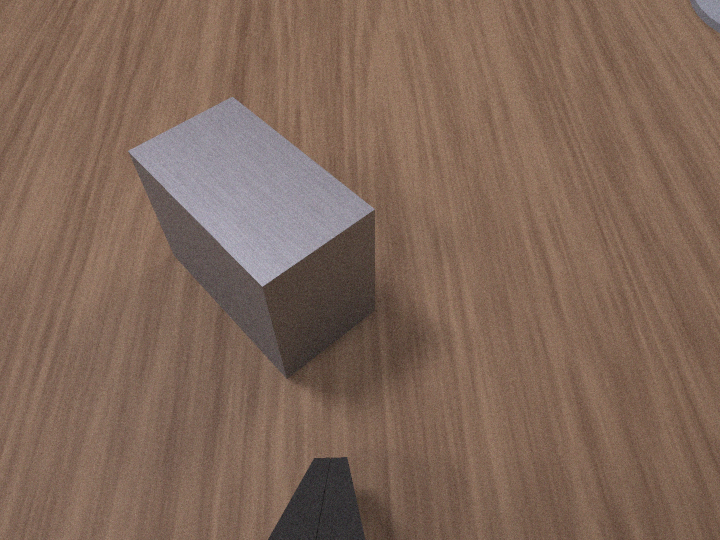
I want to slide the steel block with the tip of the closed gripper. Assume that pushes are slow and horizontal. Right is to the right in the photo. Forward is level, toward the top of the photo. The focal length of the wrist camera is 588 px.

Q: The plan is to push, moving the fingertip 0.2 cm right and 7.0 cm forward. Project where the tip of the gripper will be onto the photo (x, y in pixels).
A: (343, 280)

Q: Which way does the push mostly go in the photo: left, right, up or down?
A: up

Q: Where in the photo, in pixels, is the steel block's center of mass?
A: (259, 235)

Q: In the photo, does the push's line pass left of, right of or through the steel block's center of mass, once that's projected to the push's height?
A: Right of it

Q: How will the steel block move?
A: It slides, and turns counterclockwise by about 25° (seen from above).
